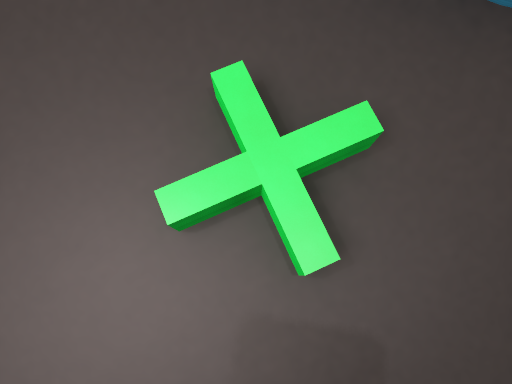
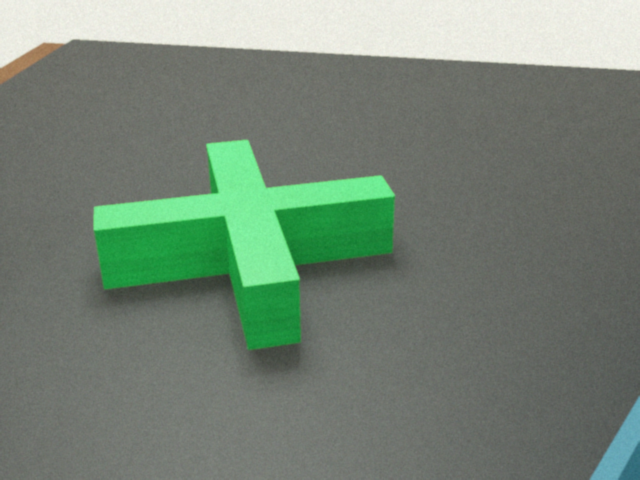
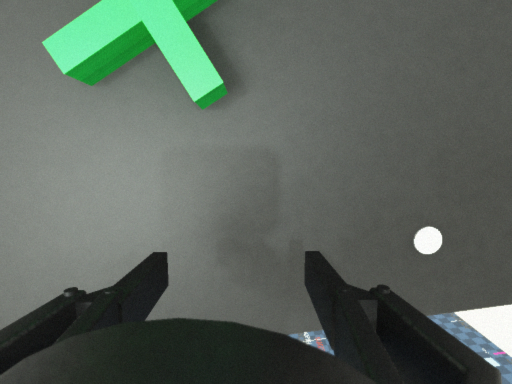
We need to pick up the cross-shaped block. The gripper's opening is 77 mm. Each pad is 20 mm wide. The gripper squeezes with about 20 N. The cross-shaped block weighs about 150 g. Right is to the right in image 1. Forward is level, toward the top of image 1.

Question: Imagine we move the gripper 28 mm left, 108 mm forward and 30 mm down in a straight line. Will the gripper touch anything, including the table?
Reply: No.
